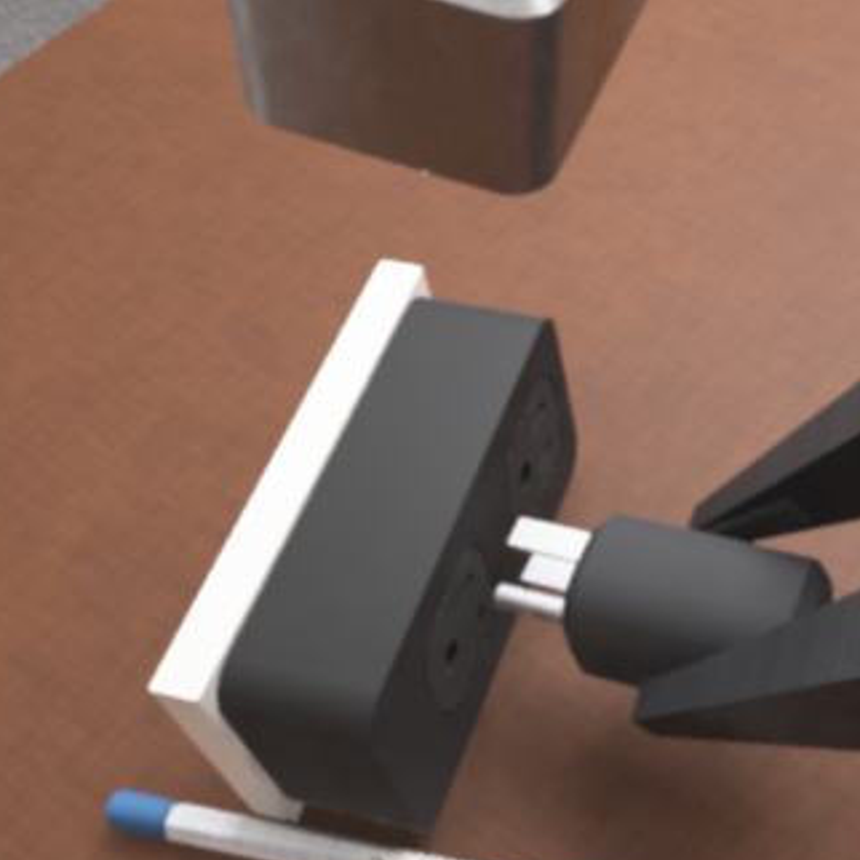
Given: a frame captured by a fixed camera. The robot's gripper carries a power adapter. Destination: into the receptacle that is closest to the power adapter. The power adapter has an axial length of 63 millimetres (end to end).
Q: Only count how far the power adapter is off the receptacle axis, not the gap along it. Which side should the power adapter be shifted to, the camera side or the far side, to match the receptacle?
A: The camera side, 2.9 mm.

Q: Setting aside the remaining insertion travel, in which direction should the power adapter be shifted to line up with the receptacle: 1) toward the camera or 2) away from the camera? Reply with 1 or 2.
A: 1

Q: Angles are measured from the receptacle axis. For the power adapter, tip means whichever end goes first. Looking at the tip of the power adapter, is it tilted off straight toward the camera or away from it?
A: Away

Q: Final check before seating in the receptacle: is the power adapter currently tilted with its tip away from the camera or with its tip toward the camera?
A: It is tilted with its tip 5° away from the camera.

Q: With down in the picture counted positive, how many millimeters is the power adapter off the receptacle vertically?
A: -13.4 mm

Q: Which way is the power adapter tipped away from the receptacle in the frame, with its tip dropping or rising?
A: rising

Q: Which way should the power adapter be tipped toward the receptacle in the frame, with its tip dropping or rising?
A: dropping

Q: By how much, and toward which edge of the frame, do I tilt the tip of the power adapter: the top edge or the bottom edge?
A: 2° toward the bottom edge
